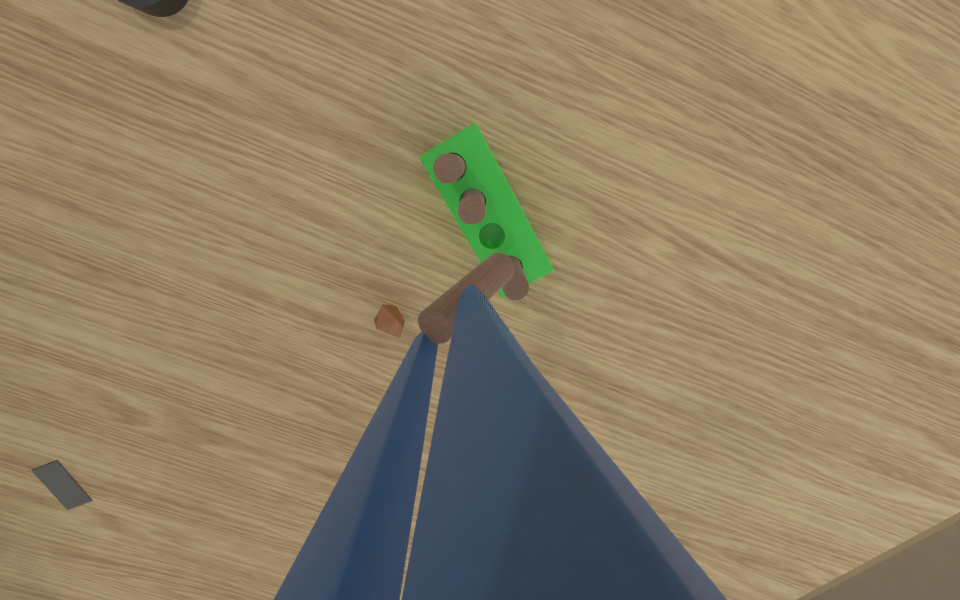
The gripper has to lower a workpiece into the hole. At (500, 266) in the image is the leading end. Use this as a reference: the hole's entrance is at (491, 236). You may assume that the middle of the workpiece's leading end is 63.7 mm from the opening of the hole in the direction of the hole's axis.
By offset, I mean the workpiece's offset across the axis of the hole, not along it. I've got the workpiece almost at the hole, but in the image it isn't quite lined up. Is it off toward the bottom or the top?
bottom
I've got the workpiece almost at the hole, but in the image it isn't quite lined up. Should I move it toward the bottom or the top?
top
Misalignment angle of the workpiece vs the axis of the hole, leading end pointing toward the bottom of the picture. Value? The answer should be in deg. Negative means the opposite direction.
-10
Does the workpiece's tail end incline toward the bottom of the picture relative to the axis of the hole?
Yes
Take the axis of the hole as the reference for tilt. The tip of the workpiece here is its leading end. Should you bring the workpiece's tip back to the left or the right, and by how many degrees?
The left, 27°
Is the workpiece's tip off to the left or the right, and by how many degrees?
The right, 27°
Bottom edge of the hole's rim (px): (491, 248)
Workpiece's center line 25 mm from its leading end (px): (472, 292)
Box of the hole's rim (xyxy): [478, 223, 504, 248]
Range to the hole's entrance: 24.0 cm
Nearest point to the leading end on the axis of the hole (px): (496, 262)
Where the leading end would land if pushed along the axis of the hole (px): (495, 239)
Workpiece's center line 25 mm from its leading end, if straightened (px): (503, 283)
